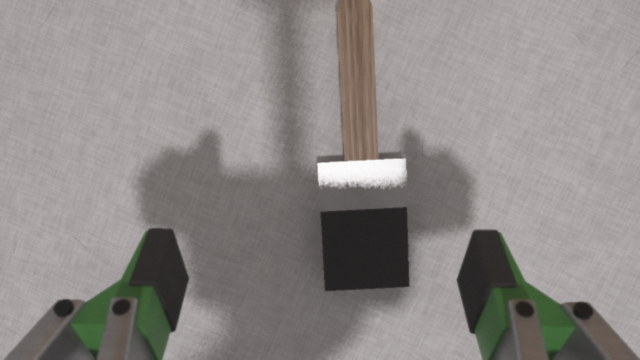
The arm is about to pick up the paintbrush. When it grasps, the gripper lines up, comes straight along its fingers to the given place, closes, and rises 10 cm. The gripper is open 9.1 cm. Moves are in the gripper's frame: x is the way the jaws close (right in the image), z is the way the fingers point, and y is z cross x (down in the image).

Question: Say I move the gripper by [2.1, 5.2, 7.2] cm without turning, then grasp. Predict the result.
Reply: The fingers miss it, and close on air.

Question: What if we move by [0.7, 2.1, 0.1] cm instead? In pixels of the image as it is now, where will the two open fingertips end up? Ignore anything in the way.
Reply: [213, 291] and [470, 292]
